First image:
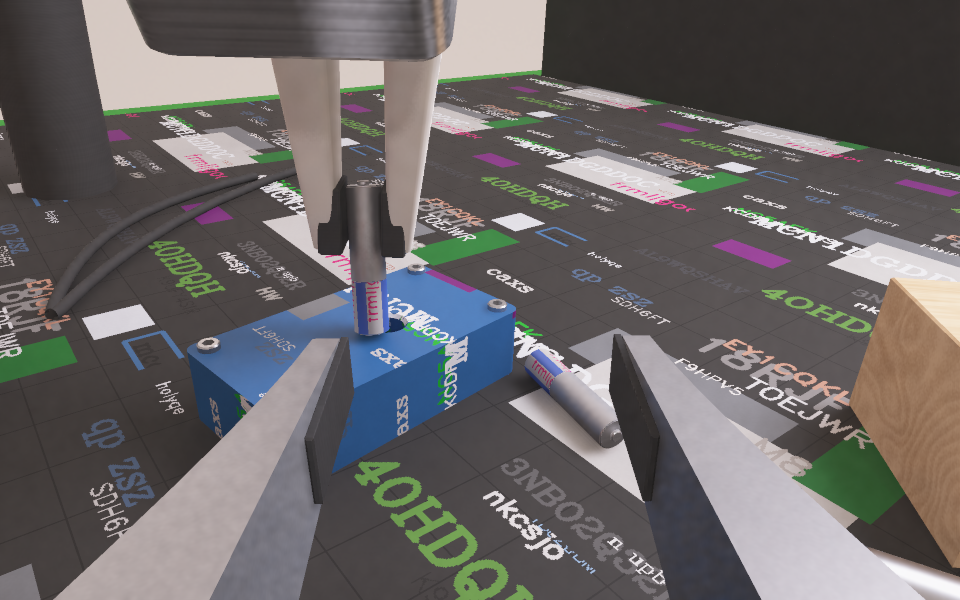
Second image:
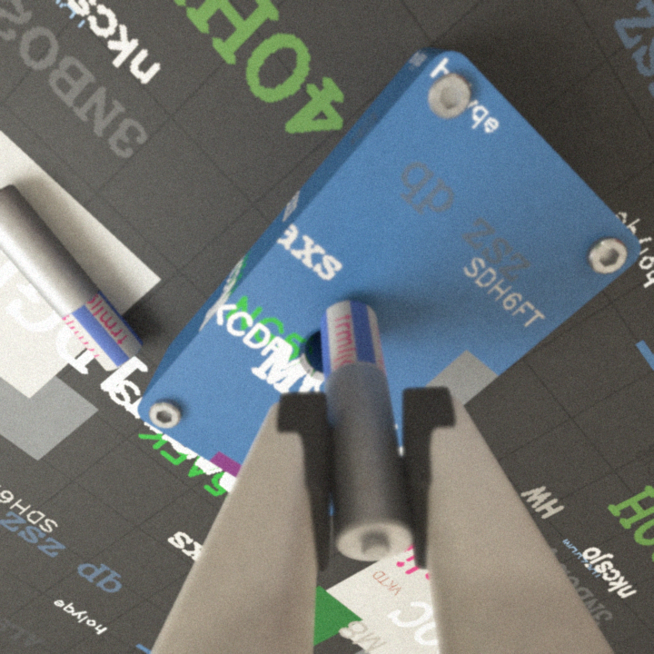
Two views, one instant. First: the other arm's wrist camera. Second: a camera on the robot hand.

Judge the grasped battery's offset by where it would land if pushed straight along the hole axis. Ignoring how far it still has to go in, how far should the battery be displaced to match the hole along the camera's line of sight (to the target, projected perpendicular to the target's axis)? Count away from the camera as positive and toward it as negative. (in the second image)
+8.0 mm
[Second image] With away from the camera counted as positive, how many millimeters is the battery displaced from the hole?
-8.0 mm
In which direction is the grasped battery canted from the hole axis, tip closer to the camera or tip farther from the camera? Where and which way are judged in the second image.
closer
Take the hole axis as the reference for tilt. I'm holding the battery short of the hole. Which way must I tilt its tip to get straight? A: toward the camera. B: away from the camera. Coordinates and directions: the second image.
B
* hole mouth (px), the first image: (386, 322)
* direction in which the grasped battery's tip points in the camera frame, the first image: [0.02, 0.97, 0.25]
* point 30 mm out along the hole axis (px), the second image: (330, 458)
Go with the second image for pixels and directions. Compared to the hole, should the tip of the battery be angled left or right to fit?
Right.
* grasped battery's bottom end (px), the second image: (348, 321)
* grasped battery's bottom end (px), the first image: (372, 331)
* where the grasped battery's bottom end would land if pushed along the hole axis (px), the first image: (372, 334)
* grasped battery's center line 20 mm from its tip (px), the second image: (358, 401)
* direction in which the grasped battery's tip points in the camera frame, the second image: [-0.05, -0.65, 0.76]
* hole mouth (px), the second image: (331, 354)
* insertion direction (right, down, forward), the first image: [-0.03, 0.89, 0.46]
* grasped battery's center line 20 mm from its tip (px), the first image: (368, 266)
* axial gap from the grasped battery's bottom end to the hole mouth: 1.2 mm
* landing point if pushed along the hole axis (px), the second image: (348, 318)
